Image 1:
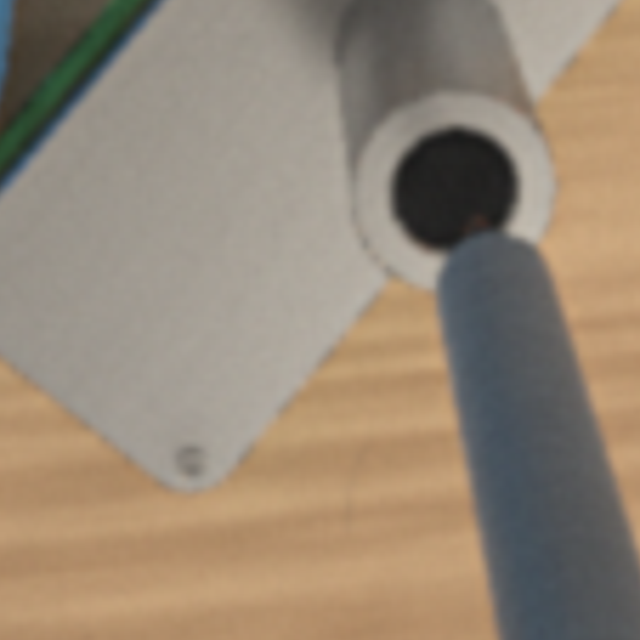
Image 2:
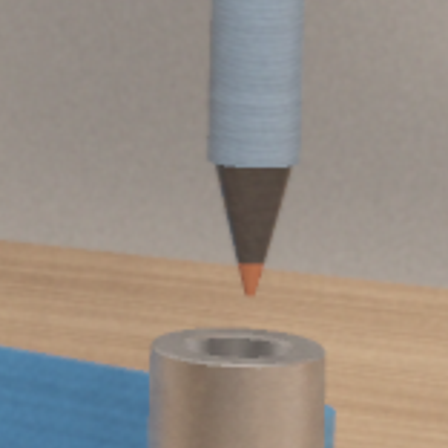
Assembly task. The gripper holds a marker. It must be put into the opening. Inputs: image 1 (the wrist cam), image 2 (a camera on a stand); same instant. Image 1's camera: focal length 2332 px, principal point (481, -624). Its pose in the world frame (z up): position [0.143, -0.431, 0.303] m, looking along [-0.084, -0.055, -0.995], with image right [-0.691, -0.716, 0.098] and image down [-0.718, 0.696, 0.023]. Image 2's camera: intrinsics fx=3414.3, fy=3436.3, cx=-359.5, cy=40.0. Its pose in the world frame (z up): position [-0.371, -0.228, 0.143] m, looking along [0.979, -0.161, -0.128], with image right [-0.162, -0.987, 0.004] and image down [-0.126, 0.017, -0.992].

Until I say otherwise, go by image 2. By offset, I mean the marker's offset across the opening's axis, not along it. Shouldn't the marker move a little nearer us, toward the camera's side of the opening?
No
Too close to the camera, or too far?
Too close.
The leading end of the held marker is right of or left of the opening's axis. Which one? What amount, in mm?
1.4 mm right
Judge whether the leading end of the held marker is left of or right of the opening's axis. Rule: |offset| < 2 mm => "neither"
neither
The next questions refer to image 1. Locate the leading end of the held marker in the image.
(477, 223)
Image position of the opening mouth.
(454, 192)
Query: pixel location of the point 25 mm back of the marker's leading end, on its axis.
(501, 320)
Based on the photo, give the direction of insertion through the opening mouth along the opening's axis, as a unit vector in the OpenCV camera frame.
[-0.10, -0.02, 0.99]
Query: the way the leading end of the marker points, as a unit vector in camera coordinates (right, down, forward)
[-0.10, -0.02, 1.00]
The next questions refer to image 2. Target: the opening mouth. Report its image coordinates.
(238, 345)
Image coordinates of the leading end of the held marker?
(250, 295)
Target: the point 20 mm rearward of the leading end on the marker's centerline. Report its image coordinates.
(253, 146)
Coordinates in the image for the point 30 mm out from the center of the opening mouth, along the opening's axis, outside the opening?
(244, 122)
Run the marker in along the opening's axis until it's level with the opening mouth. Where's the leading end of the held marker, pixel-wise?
(248, 348)
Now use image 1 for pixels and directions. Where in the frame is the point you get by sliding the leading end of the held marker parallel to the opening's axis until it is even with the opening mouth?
(471, 198)
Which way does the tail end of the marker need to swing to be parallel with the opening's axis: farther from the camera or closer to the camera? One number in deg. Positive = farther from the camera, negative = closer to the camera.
0.0
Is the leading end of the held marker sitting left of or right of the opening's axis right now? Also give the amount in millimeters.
1.7 mm right
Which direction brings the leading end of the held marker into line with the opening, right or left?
Left
